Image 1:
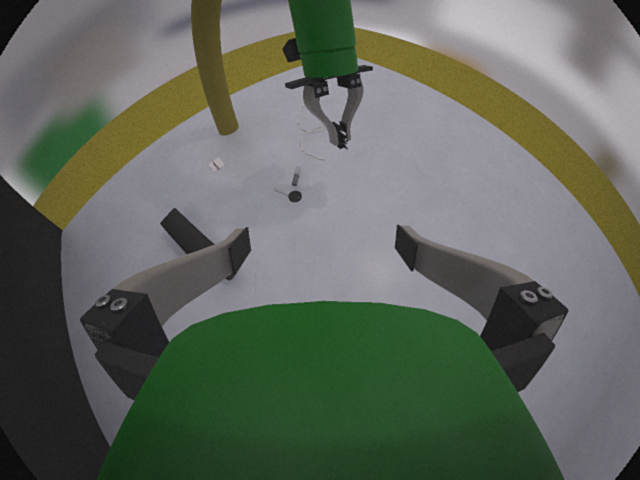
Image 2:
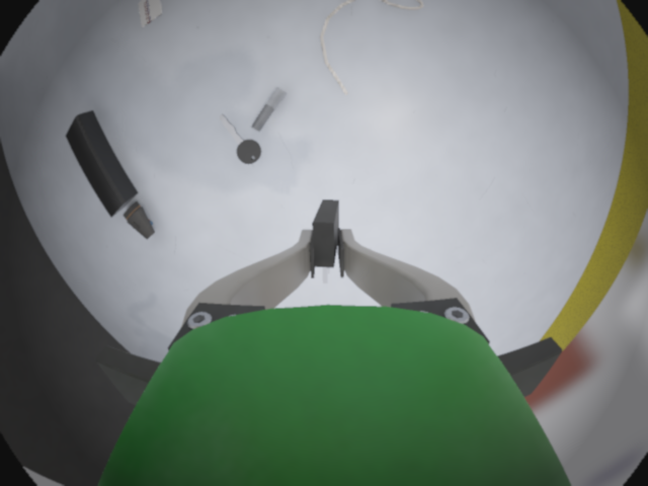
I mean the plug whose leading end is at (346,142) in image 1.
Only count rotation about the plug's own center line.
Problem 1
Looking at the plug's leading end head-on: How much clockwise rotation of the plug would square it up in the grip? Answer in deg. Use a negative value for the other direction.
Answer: 7
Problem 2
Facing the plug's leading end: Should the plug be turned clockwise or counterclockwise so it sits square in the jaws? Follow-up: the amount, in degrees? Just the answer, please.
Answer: 7° clockwise
